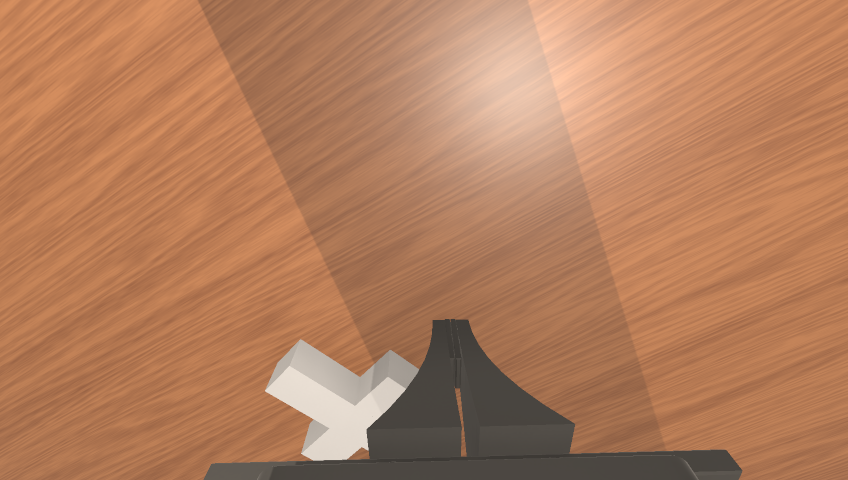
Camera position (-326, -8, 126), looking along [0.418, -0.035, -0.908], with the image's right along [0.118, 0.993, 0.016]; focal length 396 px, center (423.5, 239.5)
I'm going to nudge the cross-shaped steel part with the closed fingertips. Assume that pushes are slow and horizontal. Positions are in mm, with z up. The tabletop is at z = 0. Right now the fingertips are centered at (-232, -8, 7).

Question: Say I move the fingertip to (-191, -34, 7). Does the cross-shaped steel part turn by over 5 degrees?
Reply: Yes

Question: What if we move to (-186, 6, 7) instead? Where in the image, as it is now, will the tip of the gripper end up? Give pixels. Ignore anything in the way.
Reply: (491, 415)

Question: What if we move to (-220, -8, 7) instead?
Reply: (452, 356)

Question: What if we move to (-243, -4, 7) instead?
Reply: (456, 305)

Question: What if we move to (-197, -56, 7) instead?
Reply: (341, 411)
